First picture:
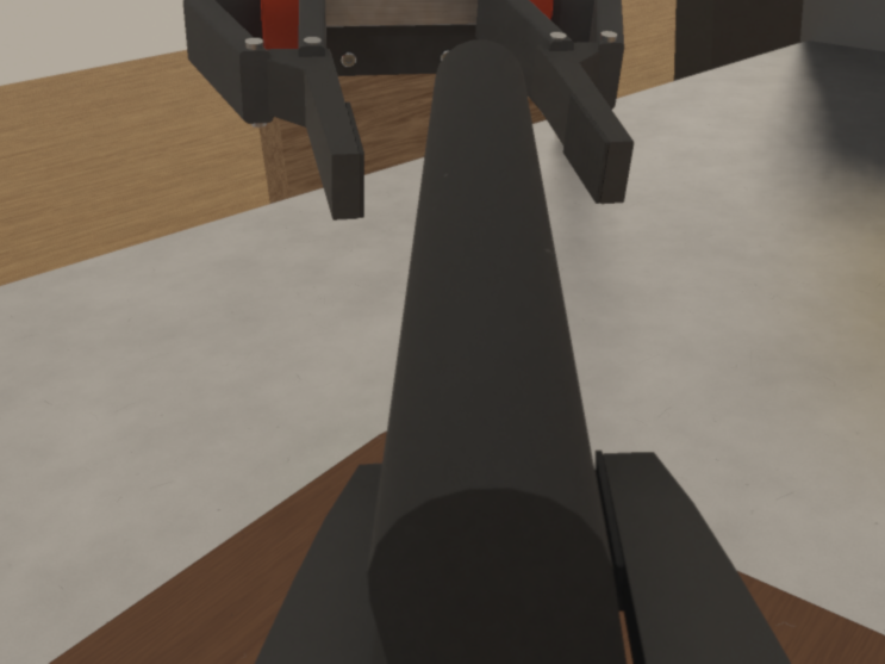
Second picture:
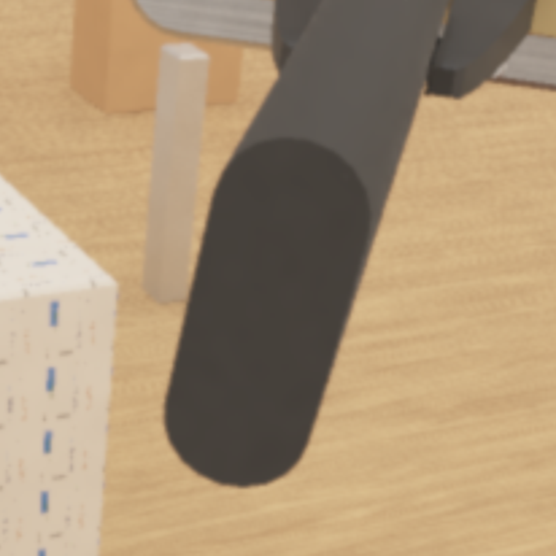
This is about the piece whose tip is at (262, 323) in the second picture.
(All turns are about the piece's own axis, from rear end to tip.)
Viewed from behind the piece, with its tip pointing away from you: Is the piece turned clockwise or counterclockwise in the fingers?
counterclockwise
